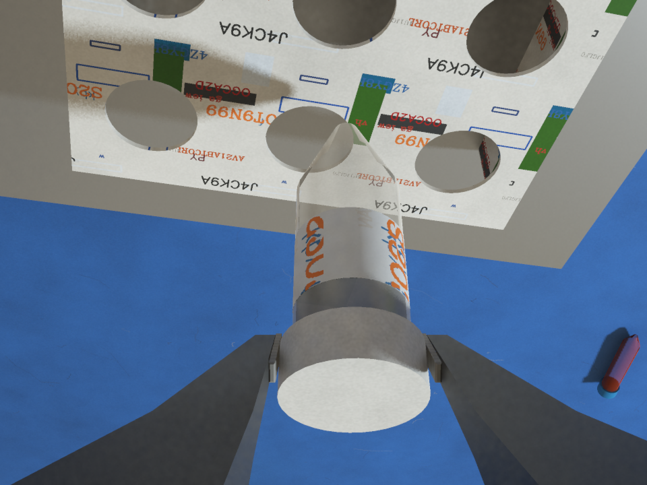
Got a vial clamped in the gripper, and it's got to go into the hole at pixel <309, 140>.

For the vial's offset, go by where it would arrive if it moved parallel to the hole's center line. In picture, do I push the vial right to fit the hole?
No
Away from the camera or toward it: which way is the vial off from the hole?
toward
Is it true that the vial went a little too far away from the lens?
No
